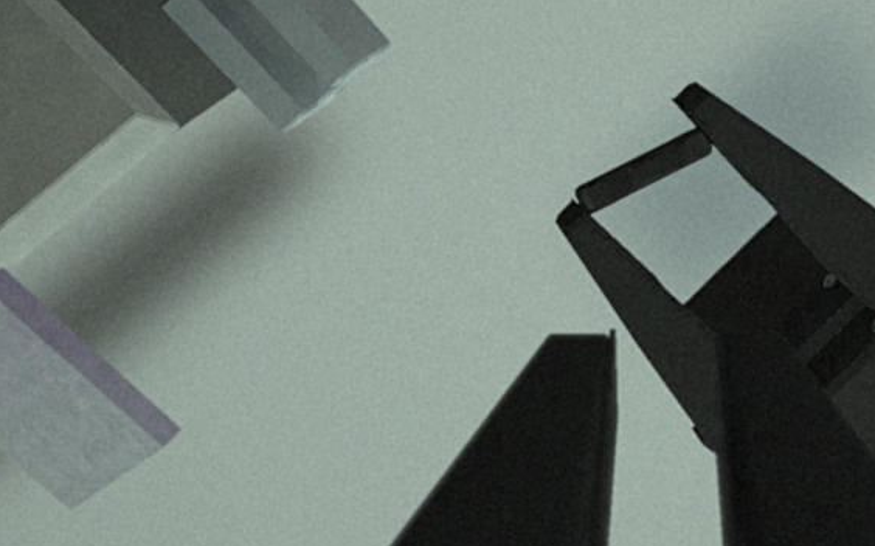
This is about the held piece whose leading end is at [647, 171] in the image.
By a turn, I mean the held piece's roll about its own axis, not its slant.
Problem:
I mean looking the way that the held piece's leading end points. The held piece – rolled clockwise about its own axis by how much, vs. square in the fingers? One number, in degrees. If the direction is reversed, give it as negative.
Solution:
-18
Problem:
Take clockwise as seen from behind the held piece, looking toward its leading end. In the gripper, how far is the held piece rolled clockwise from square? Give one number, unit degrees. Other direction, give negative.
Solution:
-18
